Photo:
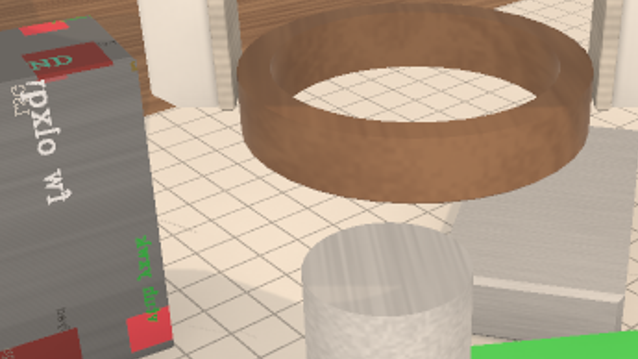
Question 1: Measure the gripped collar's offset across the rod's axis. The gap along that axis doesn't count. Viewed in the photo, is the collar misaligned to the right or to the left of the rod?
Right
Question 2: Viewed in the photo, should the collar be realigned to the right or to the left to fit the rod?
Left
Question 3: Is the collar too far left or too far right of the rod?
right
